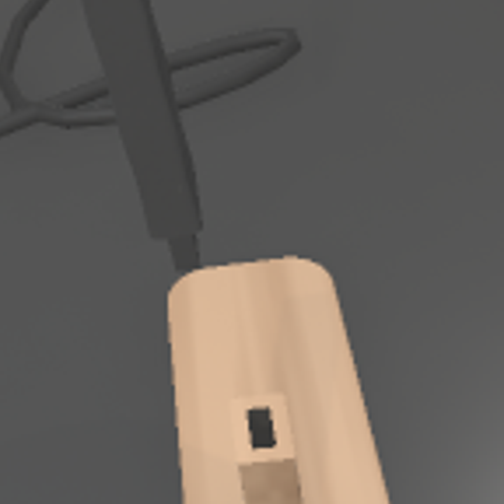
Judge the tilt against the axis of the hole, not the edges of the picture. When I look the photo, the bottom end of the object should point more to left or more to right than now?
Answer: left
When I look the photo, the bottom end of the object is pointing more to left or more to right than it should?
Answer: right
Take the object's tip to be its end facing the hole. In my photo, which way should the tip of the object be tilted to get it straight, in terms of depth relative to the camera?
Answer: Toward the camera
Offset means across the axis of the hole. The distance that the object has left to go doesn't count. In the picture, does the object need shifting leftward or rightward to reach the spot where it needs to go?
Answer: It needs shifting rightward.
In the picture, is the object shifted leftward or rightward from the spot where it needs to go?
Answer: It's shifted leftward.
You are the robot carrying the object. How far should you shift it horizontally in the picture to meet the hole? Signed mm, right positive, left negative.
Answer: +5 mm
